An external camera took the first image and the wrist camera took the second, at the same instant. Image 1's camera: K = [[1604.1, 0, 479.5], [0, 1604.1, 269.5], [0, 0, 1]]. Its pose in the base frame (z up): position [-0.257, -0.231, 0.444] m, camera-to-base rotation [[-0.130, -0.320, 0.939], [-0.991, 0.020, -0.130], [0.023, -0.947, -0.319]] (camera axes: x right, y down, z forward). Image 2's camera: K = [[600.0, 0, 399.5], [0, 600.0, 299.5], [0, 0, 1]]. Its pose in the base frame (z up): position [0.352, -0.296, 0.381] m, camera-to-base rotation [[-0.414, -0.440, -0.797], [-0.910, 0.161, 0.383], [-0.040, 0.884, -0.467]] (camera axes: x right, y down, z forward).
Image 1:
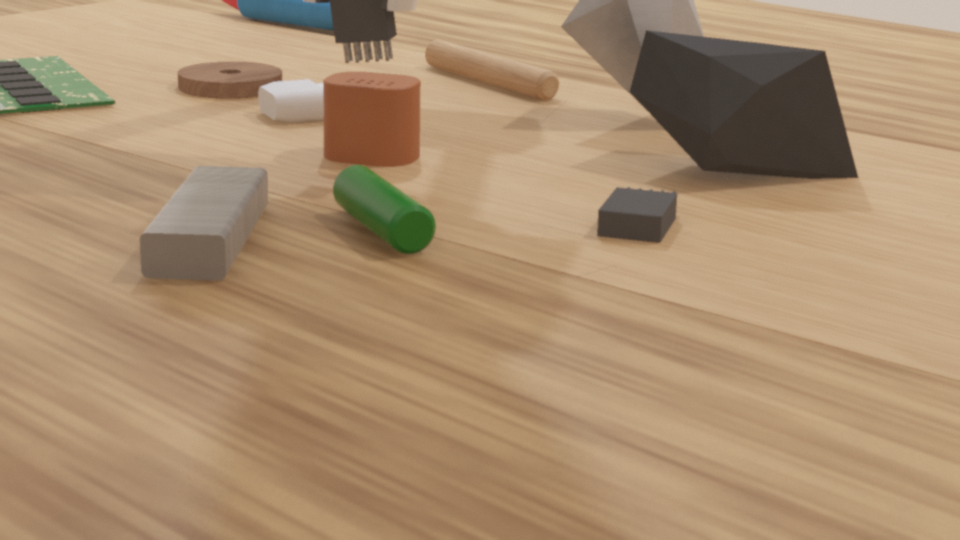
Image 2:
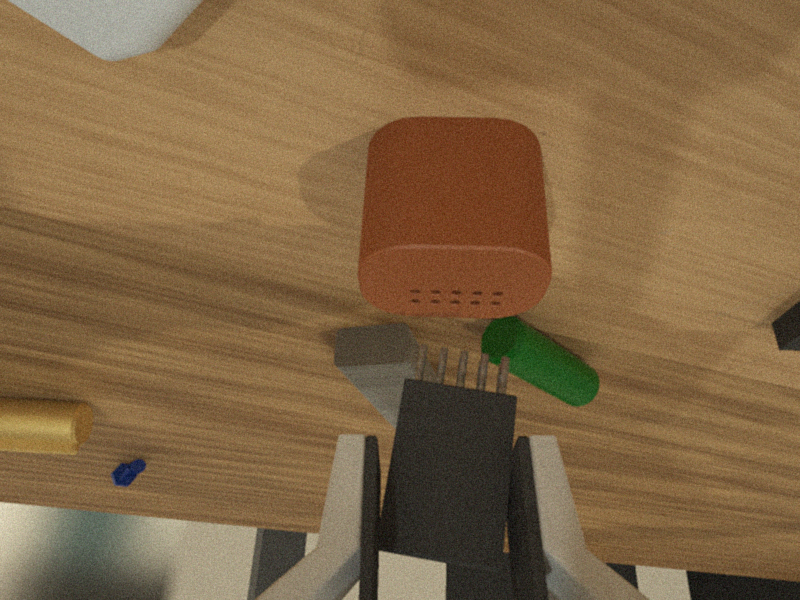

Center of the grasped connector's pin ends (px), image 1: (369, 60)
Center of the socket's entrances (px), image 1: (369, 82)
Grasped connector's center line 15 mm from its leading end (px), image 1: (363, 15)
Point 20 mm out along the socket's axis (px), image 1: (369, 21)
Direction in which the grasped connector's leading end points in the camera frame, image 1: [0.11, 0.94, 0.31]
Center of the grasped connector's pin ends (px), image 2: (463, 355)
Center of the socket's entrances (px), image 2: (455, 298)
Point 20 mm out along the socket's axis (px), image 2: (456, 410)
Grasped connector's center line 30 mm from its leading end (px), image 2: (439, 537)
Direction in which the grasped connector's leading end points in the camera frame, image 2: [0.17, -0.89, 0.43]
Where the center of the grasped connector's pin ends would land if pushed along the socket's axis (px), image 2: (463, 313)
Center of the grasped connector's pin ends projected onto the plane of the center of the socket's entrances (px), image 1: (369, 85)
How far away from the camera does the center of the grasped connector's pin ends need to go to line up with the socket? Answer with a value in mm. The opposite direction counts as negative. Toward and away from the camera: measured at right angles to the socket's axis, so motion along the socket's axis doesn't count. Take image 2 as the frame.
-6
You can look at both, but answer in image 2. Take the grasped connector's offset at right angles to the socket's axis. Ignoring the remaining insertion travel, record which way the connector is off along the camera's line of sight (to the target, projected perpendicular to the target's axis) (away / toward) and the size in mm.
Away, 6 mm
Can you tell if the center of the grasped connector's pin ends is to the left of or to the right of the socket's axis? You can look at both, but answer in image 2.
Right
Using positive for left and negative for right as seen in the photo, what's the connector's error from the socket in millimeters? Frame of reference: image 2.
-1 mm
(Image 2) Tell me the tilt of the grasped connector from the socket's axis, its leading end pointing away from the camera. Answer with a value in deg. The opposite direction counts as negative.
-1.4
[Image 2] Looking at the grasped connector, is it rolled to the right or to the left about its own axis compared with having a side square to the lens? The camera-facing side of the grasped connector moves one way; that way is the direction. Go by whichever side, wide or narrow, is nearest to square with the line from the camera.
Right
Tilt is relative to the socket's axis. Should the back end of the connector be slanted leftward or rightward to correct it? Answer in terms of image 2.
It should be slanted rightward.
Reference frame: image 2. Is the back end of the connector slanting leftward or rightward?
It slants leftward.
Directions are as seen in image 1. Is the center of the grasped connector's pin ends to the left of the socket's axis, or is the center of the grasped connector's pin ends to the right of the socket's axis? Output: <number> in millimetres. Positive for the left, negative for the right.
0
